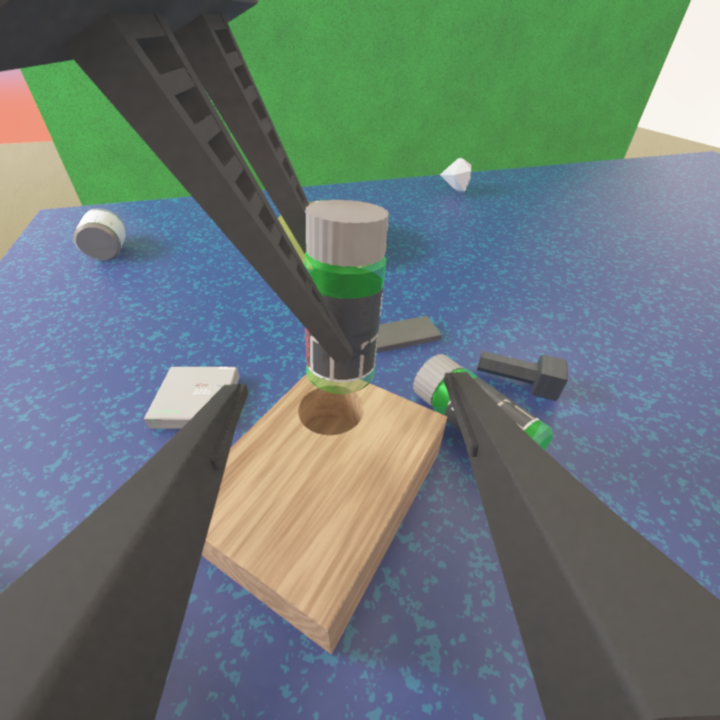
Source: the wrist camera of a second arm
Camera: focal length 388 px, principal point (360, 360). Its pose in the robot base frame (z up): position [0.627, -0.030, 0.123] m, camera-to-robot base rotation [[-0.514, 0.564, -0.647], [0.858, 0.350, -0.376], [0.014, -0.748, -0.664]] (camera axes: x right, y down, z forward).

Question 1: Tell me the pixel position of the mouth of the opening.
(331, 408)
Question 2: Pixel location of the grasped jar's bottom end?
(340, 375)
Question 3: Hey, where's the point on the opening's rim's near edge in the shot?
(331, 435)
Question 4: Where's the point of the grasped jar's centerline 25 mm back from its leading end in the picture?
(342, 317)
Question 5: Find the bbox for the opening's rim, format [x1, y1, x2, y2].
[298, 385, 363, 435]
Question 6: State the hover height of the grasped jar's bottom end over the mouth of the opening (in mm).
18.8
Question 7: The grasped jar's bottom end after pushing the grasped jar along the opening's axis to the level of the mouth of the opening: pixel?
(341, 408)
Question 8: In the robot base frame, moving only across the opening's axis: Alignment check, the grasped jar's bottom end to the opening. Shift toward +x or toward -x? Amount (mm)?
2.1 mm +x
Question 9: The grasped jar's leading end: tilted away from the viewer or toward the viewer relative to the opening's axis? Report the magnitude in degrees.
6° toward
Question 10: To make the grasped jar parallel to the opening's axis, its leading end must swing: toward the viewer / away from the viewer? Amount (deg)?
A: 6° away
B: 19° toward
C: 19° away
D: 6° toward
A
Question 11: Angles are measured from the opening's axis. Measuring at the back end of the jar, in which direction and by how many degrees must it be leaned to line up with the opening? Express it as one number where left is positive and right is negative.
+3°
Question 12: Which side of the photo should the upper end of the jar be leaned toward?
The left.
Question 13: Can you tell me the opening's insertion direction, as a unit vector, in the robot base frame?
[0.00, 0.00, -1.00]
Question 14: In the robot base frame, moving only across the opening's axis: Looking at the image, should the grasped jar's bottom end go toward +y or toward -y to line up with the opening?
-y
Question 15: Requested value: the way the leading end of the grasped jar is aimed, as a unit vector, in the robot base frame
[0.11, 0.01, -0.99]
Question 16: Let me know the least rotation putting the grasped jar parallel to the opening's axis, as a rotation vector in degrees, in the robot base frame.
[-1, 7, 0]
